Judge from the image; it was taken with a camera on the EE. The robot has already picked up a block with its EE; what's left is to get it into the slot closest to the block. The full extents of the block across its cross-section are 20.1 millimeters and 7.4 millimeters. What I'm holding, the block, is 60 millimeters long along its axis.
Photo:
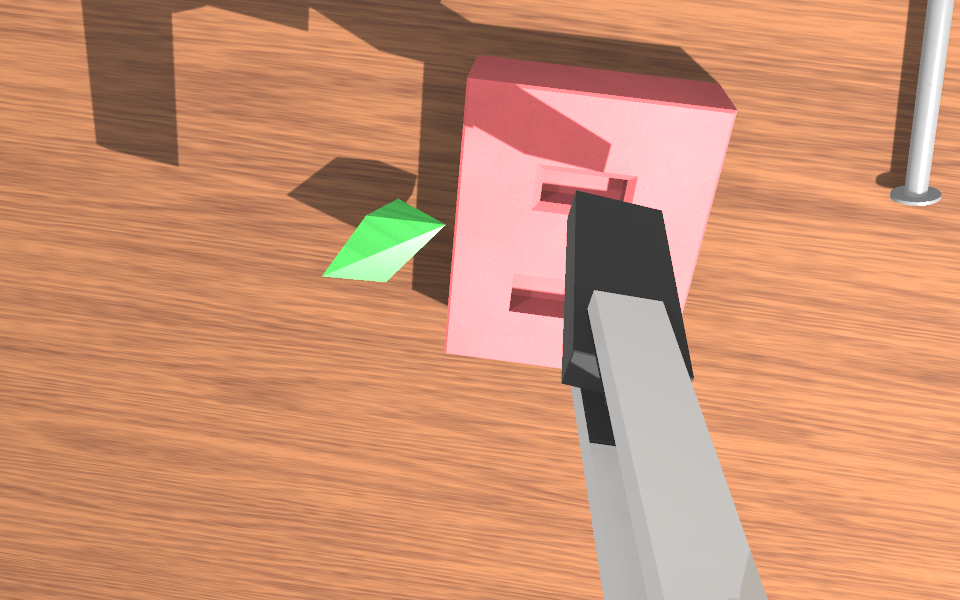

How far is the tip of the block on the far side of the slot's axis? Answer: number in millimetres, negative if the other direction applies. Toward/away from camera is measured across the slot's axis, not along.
-3.0
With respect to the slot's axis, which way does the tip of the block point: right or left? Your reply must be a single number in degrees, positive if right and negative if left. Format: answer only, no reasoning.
1.2
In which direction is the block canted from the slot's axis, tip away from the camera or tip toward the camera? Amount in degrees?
3.5° toward
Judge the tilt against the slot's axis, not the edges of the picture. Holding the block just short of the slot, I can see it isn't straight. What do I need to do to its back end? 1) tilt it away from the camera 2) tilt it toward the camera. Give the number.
2
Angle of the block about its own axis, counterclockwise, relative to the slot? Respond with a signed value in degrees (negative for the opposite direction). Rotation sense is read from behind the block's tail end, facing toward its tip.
-6.5
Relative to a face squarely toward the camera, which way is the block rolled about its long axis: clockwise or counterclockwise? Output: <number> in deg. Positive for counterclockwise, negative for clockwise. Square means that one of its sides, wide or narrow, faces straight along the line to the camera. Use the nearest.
-20.8
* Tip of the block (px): (614, 213)
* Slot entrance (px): (583, 193)
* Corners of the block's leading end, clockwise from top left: (575, 189), (662, 210), (651, 237), (567, 217)
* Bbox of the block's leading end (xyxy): [567, 189, 662, 237]
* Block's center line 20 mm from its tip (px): (617, 258)
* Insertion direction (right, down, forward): [0.10, -0.50, 0.86]
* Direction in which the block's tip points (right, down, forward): [0.11, -0.55, 0.83]
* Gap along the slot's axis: 21.5 mm
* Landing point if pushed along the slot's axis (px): (609, 179)
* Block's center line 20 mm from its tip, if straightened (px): (619, 252)
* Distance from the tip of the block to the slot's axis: 7.5 mm
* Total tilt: 3.7°
